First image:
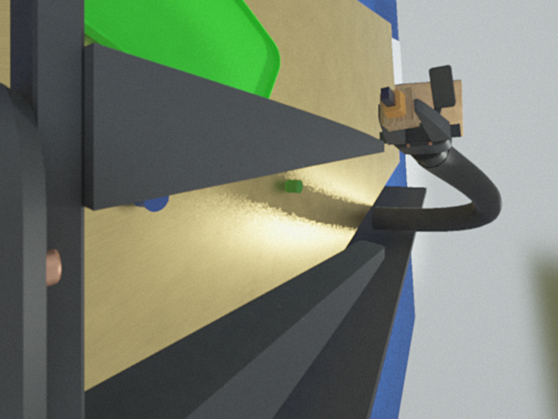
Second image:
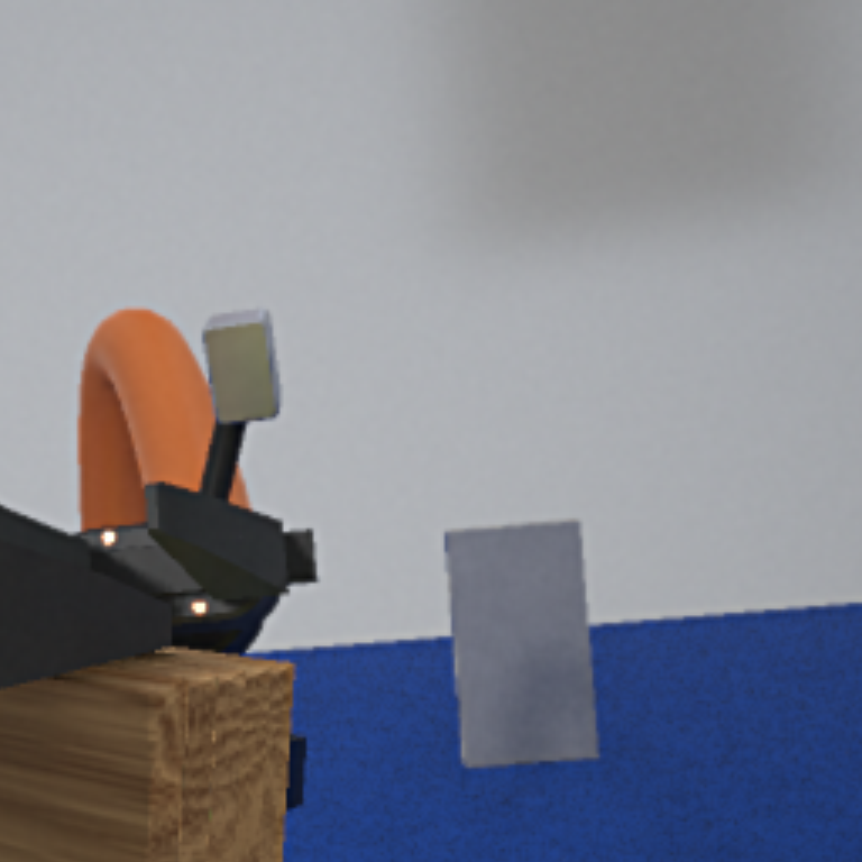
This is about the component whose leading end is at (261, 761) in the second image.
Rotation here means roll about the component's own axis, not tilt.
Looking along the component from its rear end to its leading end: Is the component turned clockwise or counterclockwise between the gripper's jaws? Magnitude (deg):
3° clockwise
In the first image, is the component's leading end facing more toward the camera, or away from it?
toward
